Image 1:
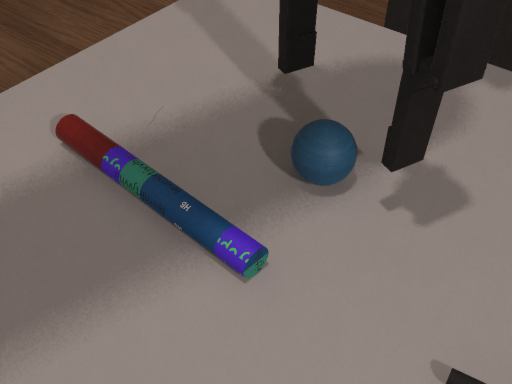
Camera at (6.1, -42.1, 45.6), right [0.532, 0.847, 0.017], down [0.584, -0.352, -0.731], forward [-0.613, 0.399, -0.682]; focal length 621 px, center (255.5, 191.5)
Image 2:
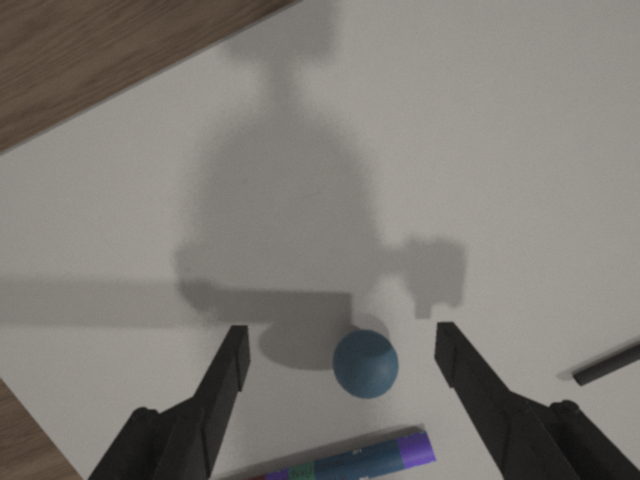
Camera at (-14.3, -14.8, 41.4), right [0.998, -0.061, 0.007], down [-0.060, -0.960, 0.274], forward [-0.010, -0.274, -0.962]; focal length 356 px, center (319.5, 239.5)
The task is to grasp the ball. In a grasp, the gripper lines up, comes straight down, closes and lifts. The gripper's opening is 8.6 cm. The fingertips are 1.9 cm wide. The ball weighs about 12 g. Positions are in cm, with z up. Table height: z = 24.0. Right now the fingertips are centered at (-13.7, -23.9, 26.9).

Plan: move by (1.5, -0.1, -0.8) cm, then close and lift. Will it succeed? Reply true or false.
false

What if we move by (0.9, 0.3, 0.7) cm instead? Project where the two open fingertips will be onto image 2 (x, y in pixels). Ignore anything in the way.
(265, 344) and (459, 341)
